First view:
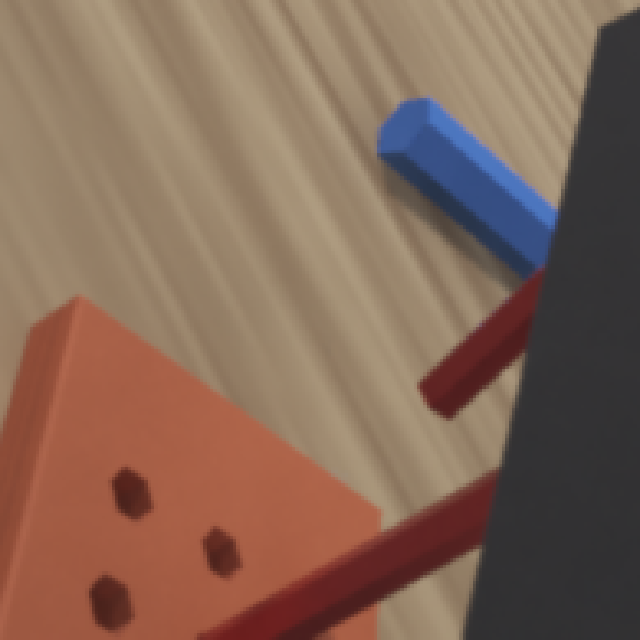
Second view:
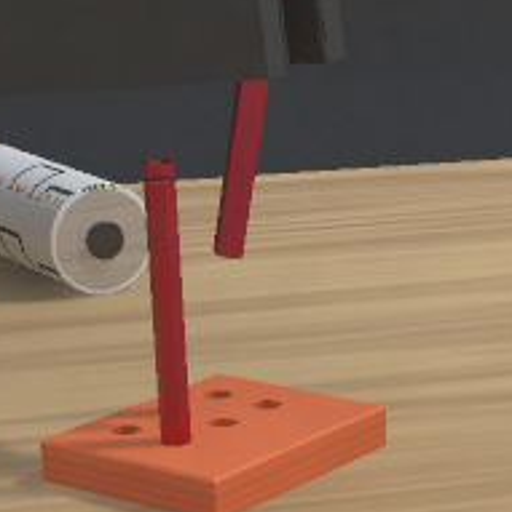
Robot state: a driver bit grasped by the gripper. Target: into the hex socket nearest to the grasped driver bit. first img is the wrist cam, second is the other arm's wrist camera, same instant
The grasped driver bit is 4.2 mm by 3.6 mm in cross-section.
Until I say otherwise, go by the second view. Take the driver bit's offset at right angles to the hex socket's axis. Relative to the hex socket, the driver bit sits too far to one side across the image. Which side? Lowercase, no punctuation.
right
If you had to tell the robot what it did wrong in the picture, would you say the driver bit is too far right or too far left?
I'd say it's too far right.
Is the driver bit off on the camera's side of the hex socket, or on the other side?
the other side
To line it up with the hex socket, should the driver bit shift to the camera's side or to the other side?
the camera's side
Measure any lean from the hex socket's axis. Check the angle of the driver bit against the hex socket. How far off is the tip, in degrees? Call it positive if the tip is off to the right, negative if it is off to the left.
-11°
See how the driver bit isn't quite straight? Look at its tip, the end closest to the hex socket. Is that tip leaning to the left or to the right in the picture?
Left
